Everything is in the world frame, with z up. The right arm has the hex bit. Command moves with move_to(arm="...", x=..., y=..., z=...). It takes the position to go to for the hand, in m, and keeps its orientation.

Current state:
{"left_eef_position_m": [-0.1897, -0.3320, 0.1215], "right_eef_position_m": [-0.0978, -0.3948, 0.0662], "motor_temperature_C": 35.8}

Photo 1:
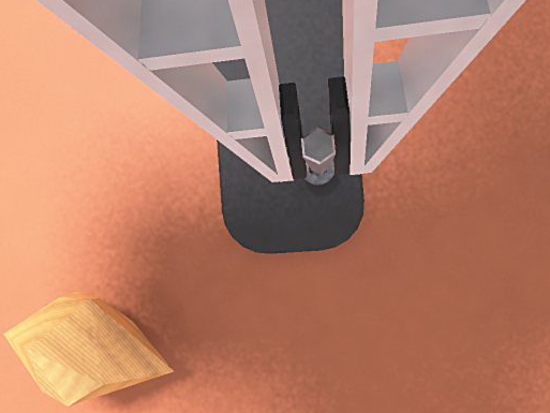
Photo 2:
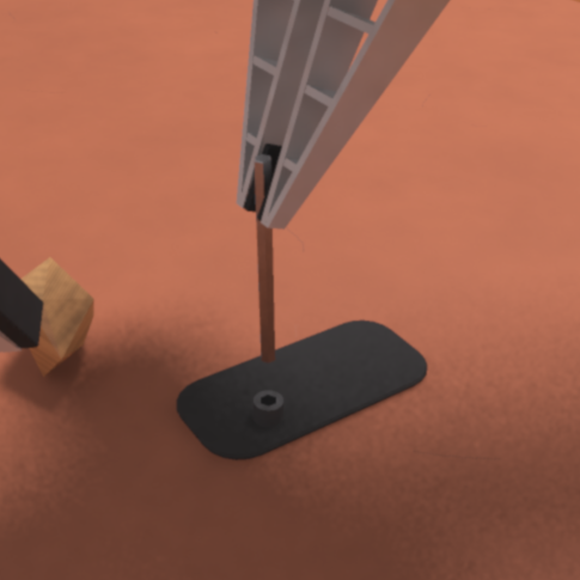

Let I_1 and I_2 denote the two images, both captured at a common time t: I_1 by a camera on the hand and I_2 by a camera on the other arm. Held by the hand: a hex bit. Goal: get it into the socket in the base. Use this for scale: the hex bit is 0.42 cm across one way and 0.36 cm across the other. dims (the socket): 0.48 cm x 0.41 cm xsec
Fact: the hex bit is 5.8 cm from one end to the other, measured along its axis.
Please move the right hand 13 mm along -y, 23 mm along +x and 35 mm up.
move_to(arm="right", x=-0.0748, y=-0.4078, z=0.1012)
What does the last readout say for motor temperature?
35.8 C
